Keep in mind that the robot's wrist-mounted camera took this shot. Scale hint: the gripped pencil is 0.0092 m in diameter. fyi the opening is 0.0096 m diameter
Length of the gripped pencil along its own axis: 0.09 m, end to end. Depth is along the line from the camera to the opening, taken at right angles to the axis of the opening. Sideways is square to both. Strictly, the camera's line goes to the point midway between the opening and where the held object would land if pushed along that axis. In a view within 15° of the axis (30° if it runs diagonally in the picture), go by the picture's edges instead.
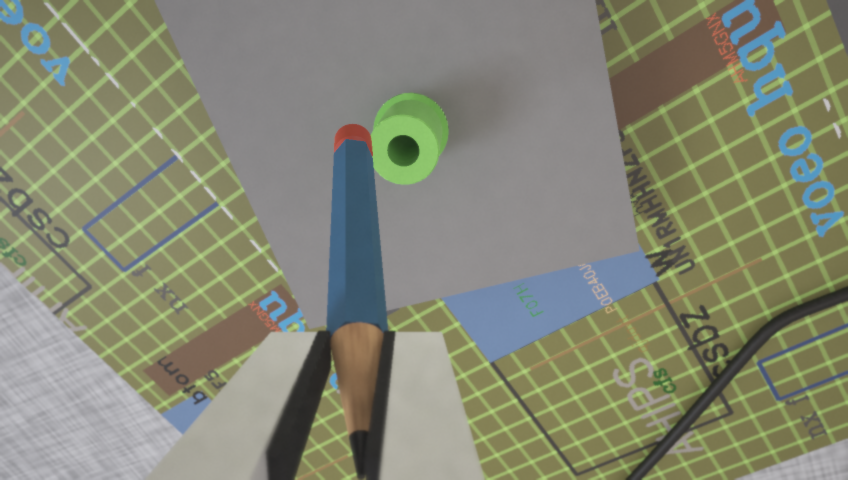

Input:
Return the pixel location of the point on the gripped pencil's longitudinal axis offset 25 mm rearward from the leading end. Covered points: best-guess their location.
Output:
[354, 189]

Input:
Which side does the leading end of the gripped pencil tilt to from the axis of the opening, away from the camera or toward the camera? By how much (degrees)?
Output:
toward, 4 deg

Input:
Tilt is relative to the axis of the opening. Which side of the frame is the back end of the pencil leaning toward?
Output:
Right

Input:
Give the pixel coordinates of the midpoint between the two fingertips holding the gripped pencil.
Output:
[357, 347]

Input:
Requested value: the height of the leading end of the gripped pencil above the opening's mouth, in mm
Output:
24.9 mm

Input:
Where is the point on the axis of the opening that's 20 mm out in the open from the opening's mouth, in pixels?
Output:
[395, 171]

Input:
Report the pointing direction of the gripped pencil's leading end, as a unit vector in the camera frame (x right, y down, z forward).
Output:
[-0.11, -0.57, 0.82]

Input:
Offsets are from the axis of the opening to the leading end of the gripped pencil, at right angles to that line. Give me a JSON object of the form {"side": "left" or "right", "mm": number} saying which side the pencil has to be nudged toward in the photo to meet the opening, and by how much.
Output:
{"side": "right", "mm": 13.2}

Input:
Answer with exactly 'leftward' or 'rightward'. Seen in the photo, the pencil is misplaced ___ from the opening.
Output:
leftward

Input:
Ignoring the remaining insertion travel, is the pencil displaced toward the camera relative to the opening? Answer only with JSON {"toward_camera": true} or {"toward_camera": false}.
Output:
{"toward_camera": true}

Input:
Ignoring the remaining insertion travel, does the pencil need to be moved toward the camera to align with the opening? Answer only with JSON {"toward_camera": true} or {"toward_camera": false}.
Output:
{"toward_camera": false}

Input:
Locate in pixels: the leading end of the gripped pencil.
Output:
[353, 139]

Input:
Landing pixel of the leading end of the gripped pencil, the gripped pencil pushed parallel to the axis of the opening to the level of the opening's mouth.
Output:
[369, 117]

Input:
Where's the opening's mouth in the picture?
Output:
[403, 150]

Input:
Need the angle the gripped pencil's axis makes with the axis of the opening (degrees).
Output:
15 deg
